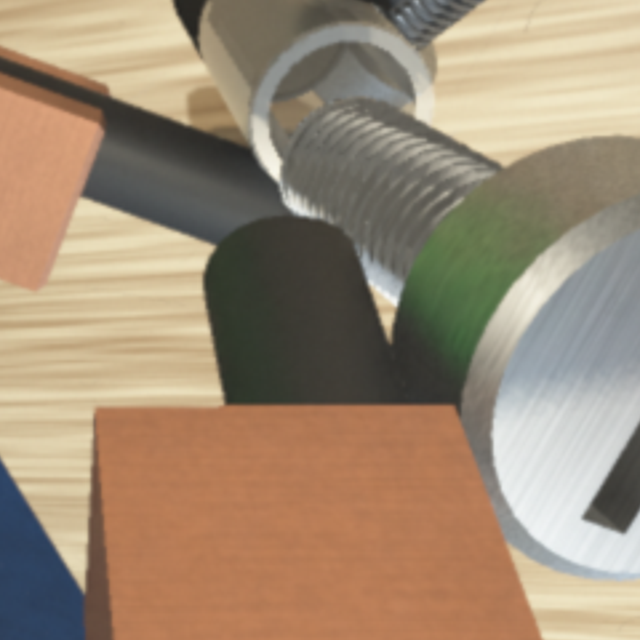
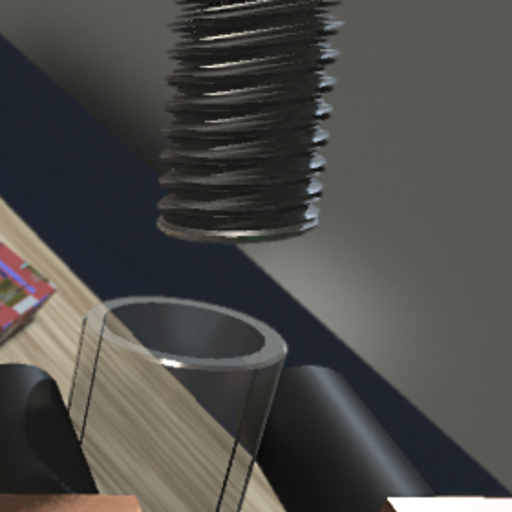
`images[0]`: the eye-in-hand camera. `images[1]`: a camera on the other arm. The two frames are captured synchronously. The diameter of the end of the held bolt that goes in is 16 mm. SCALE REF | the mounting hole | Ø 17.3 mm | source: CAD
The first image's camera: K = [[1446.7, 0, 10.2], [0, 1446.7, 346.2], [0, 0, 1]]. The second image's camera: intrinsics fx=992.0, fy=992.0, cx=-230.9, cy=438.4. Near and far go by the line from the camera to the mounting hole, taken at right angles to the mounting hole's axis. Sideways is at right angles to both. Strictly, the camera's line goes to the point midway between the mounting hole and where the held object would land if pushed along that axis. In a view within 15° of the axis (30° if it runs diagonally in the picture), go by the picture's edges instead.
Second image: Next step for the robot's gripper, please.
Swing the held bolt's rear end 8.2 deg right, pivoting on its tip. Shift the held bolt 2.8 mm left and 0.6 mm farther from the camera. Then slide it straight in.

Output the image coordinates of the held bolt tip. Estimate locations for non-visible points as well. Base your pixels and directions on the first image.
[346, 165]

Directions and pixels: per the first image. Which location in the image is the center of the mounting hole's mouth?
[342, 114]

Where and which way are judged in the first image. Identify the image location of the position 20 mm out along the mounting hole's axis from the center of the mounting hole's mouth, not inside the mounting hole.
[390, 176]

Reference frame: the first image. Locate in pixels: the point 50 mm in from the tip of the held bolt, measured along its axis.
[581, 331]

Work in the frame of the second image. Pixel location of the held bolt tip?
[235, 226]

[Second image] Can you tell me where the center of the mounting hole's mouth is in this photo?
[182, 328]

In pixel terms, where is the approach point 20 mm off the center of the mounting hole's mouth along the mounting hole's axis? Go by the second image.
[224, 147]

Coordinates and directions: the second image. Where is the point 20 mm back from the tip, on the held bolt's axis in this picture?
[252, 22]

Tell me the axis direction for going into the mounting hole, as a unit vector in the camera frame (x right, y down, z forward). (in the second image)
[-0.02, 0.88, 0.47]

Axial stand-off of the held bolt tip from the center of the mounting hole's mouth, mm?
12.3 mm

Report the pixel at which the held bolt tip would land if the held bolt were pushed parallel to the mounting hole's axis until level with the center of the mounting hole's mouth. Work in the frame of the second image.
[208, 334]

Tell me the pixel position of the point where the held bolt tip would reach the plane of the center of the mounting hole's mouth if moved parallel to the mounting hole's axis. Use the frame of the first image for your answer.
[320, 127]

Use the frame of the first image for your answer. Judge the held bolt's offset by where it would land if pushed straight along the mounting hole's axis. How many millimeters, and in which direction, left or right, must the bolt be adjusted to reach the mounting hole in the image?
2.4 mm, right

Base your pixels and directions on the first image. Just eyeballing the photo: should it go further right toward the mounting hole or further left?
It should go further right.

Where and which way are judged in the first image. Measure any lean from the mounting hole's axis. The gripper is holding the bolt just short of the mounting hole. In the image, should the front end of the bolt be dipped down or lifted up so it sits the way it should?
up

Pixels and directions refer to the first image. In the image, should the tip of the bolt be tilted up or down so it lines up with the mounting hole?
up

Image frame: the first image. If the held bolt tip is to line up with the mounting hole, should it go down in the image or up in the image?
up

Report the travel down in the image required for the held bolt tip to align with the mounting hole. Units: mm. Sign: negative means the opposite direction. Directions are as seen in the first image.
-1.6
